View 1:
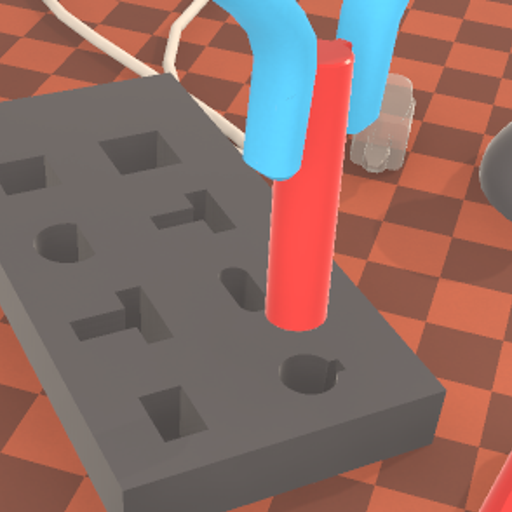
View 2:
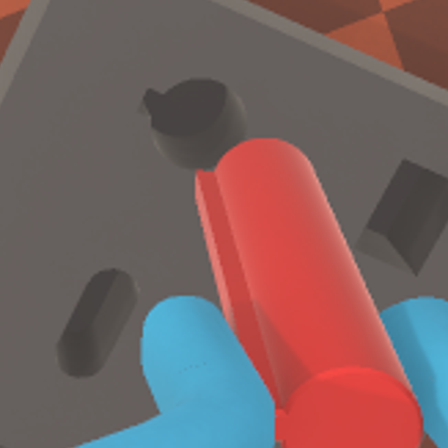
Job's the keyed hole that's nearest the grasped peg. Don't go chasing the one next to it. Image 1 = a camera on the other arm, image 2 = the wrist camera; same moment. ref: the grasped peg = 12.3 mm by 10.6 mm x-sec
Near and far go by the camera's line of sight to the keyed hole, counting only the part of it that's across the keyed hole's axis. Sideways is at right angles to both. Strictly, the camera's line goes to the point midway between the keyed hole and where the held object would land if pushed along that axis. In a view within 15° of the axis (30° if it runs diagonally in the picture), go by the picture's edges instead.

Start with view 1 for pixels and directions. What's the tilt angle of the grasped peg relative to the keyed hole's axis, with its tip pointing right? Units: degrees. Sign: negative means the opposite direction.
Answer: 2
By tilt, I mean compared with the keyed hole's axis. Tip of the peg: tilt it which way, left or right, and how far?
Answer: 2° to the left
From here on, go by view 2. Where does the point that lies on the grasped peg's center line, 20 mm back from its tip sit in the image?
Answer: (295, 273)
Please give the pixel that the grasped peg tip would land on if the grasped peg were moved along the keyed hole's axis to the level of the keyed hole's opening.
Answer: (234, 138)
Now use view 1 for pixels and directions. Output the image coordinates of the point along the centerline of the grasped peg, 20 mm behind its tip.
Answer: (304, 210)
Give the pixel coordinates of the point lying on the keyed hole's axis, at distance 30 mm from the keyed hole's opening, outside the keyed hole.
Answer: (327, 238)
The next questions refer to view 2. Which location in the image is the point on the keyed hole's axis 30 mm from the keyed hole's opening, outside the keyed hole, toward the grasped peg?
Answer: (252, 218)
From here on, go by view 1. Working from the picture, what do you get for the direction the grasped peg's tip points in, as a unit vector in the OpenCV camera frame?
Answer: [-0.03, 0.75, 0.67]
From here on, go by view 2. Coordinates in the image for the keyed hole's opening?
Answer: (198, 124)
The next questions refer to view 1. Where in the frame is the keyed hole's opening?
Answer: (308, 374)
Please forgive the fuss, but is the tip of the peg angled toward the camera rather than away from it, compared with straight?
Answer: Yes
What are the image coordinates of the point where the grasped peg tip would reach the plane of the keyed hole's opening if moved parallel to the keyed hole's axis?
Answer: (287, 380)
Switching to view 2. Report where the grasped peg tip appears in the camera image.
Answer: (262, 183)
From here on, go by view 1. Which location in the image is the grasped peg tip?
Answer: (295, 315)
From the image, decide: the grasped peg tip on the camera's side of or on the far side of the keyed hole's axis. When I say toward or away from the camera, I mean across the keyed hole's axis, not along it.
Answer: Camera's side
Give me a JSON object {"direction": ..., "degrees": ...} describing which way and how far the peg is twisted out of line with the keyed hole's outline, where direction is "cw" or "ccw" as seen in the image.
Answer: {"direction": "ccw", "degrees": 24}
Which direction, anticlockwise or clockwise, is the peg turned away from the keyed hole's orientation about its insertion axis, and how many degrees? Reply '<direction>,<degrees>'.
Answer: anticlockwise,24
